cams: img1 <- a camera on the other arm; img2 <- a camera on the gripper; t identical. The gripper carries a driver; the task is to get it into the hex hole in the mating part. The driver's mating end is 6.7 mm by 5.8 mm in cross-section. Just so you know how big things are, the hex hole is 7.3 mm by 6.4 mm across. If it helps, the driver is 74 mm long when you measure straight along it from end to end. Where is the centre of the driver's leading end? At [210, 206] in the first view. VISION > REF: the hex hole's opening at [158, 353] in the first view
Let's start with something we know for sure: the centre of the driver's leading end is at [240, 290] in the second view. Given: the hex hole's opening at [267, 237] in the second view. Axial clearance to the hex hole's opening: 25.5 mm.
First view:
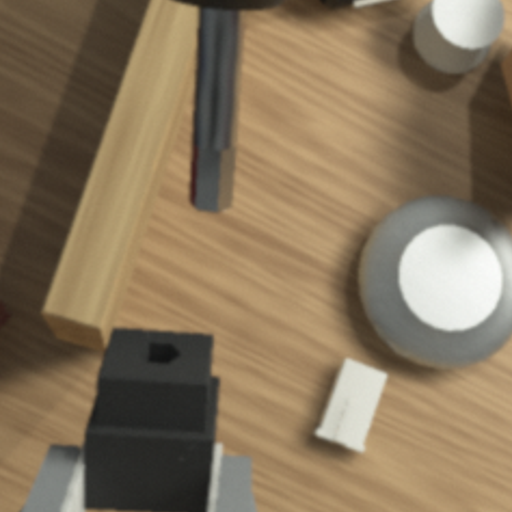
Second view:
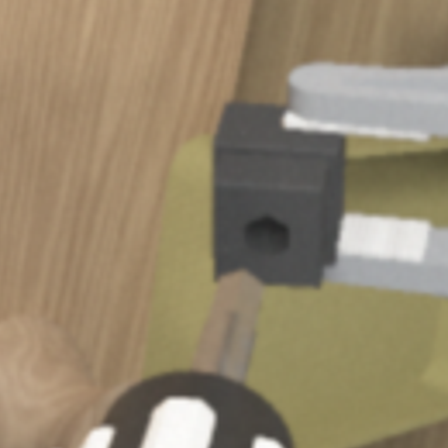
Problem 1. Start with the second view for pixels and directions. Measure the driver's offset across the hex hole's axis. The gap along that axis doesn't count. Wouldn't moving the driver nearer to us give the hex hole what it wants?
No

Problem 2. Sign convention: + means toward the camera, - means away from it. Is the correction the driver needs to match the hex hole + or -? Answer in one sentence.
The correction is -.

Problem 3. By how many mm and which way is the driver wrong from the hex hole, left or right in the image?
1.7 mm left

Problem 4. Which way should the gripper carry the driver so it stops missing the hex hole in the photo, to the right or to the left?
It should carry it to the right.

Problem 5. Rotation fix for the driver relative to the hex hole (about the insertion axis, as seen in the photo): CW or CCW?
CCW

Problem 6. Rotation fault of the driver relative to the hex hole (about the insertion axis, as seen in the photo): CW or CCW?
CW

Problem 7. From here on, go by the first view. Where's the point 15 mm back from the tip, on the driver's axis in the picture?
[216, 109]

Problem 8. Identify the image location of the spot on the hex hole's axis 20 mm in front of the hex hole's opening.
[163, 237]

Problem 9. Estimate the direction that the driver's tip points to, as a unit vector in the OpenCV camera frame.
[-0.09, 0.92, 0.38]

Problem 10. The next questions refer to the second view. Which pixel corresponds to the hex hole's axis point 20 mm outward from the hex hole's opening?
[248, 311]

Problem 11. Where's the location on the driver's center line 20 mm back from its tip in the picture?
[216, 380]

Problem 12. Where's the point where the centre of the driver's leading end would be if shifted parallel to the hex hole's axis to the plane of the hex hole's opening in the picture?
[265, 195]

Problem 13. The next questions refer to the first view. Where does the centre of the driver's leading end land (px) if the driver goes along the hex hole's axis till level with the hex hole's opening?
[200, 355]

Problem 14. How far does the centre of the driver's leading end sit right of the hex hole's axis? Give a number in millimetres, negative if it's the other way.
+6.7

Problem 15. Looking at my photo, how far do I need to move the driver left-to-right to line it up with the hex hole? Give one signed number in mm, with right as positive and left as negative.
-6.7 mm
